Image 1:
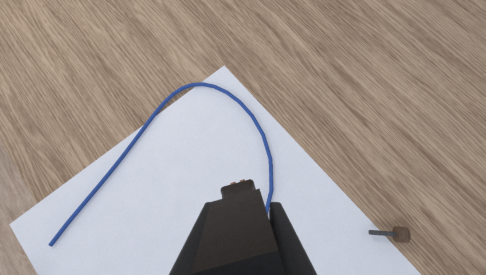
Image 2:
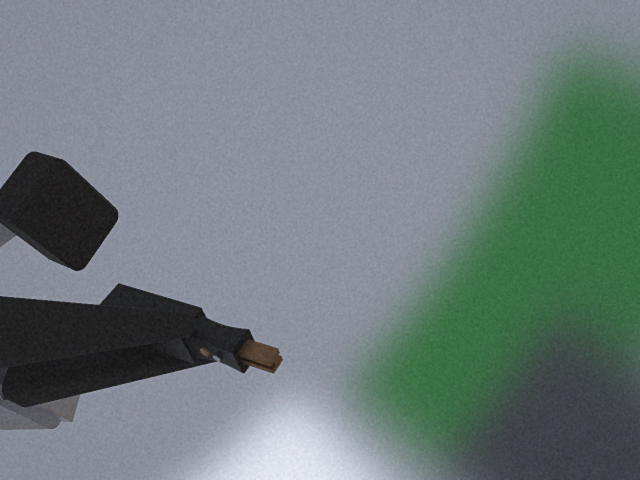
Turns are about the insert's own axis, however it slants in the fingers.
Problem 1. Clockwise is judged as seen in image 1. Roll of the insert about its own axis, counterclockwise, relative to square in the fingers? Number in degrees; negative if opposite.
15
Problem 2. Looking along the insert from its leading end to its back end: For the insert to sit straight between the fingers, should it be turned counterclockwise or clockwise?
Counterclockwise
